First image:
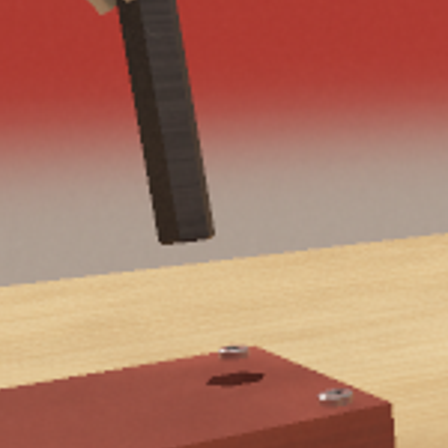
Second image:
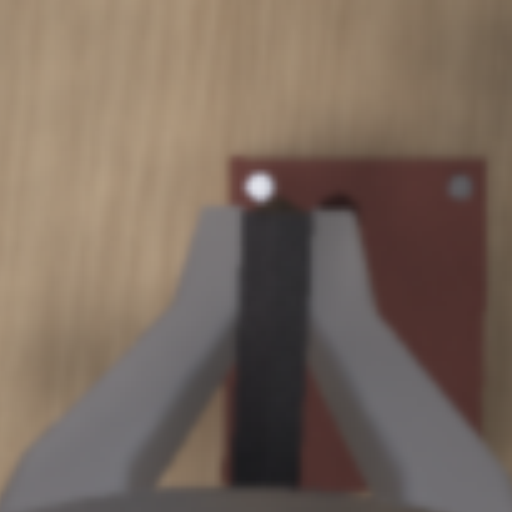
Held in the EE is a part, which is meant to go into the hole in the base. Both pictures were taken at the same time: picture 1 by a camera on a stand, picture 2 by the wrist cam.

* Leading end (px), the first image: [187, 241]
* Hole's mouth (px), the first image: [235, 379]
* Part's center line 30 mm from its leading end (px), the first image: [152, 34]
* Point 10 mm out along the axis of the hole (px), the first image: [227, 311]
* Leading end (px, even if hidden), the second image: [277, 219]
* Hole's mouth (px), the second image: [338, 215]
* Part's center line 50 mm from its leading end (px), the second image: [276, 238]
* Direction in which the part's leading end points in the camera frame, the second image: [0.12, 0.10, 0.99]
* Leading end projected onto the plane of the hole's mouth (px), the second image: [268, 216]
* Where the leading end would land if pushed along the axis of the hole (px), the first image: [202, 364]
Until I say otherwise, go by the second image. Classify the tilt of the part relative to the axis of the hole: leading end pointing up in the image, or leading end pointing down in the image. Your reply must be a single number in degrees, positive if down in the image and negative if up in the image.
-1
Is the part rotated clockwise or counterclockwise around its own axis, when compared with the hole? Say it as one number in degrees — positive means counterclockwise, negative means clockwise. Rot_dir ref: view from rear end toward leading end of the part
-1
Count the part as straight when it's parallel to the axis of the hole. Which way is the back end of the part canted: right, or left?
It's canted left.
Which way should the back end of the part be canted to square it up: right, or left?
It should be canted right.
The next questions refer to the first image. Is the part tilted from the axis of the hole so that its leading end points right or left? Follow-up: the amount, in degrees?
Right, 3 degrees
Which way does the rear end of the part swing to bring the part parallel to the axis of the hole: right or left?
Right
